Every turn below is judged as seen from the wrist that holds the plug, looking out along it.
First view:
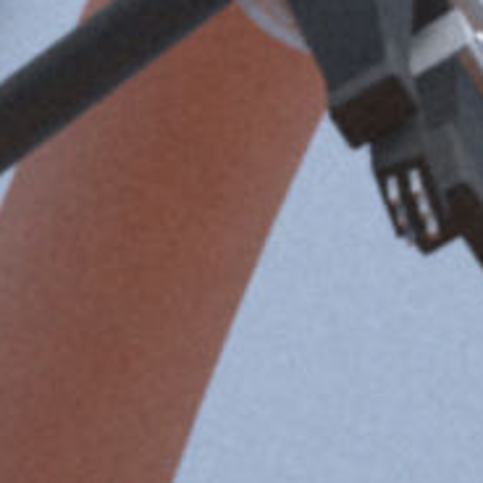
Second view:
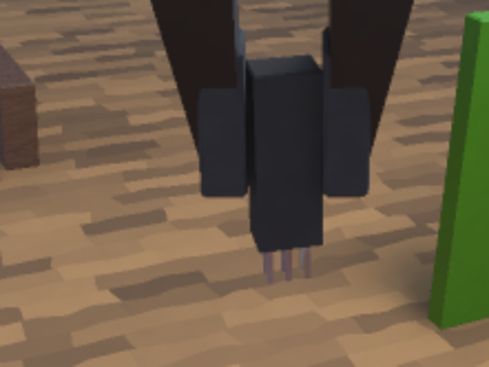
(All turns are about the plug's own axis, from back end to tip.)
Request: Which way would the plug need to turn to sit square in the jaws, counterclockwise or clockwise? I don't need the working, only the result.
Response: clockwise
